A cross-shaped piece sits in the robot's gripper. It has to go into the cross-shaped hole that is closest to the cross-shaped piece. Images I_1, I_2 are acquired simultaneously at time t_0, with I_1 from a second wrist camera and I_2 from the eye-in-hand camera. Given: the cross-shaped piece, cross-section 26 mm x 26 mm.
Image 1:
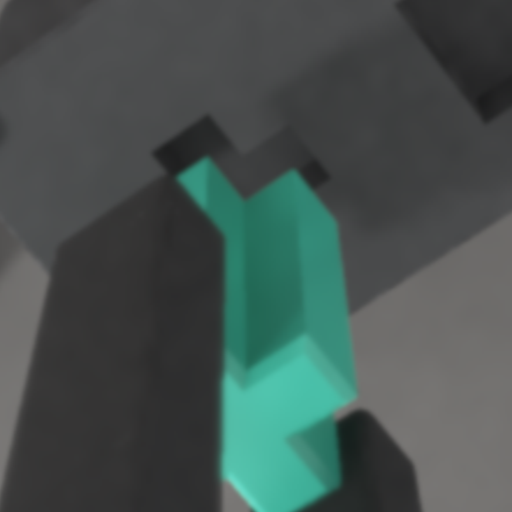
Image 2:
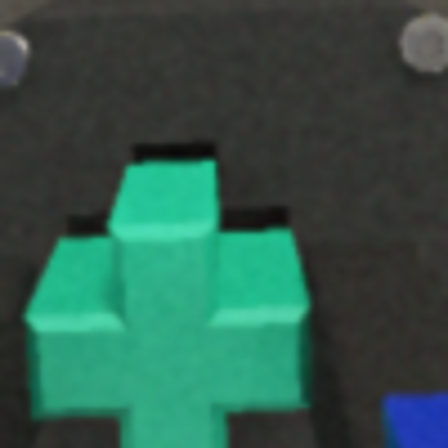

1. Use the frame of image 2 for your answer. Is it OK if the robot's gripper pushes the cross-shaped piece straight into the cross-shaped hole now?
Yes. It's lined up and straight, so slide it straight in.
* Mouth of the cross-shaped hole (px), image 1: (235, 201)
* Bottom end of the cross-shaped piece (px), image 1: (236, 242)
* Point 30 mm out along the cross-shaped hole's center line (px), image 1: (234, 322)
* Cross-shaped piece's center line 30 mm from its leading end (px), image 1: (236, 378)
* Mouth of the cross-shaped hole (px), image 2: (178, 253)
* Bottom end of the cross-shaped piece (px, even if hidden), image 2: (177, 275)
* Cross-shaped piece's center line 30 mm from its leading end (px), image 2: (171, 340)
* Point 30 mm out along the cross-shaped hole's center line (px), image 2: (173, 310)
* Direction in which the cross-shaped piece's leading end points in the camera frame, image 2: [-0.07, -0.18, 0.98]
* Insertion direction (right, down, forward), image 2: [-0.07, -0.18, 0.98]
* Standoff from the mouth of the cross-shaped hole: 1.15 cm
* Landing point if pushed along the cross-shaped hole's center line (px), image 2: (178, 255)
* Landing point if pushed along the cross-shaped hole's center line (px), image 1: (236, 200)
